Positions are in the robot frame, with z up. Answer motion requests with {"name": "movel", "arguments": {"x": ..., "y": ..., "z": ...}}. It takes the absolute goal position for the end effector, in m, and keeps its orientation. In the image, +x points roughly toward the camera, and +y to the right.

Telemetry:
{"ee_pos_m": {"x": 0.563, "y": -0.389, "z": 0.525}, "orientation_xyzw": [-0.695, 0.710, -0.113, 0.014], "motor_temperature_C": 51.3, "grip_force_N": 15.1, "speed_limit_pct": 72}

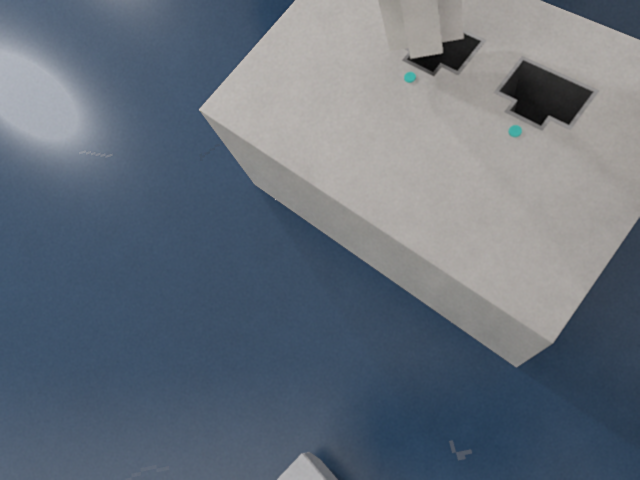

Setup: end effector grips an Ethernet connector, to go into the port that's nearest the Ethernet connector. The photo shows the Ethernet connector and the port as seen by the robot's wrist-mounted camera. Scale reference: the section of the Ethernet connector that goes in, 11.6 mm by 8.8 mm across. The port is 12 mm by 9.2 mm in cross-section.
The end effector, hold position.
{"name": "movel", "arguments": {"x": 0.563, "y": -0.389, "z": 0.525}}
